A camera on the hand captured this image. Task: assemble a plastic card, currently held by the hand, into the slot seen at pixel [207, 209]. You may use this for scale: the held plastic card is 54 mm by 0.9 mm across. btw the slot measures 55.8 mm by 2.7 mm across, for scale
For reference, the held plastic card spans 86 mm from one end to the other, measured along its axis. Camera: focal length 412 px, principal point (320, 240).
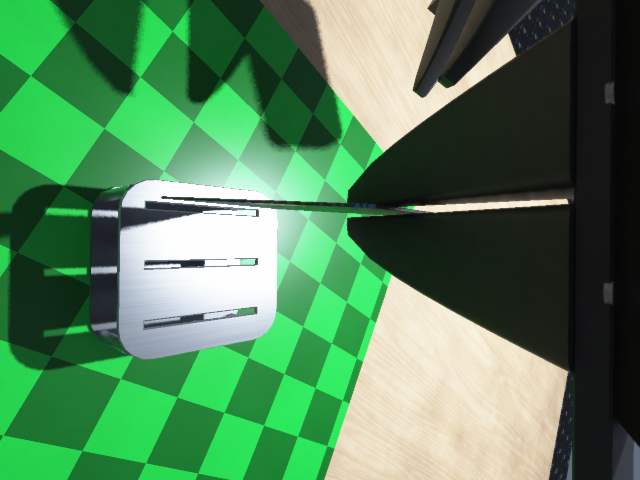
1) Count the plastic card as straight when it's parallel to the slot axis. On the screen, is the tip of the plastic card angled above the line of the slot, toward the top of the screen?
Yes

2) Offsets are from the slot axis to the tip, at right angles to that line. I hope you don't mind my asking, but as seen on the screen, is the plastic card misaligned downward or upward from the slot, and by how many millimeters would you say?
Upward, 1.9 mm

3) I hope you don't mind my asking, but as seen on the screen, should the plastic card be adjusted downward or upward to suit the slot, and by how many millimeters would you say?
Downward, 1.9 mm

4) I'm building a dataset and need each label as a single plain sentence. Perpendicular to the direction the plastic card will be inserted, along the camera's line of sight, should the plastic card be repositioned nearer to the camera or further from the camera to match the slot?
It should be repositioned further from the camera.

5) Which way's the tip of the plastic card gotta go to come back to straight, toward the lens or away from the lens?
Away

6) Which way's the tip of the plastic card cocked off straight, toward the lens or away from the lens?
Toward

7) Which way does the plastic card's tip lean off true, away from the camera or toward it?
Toward
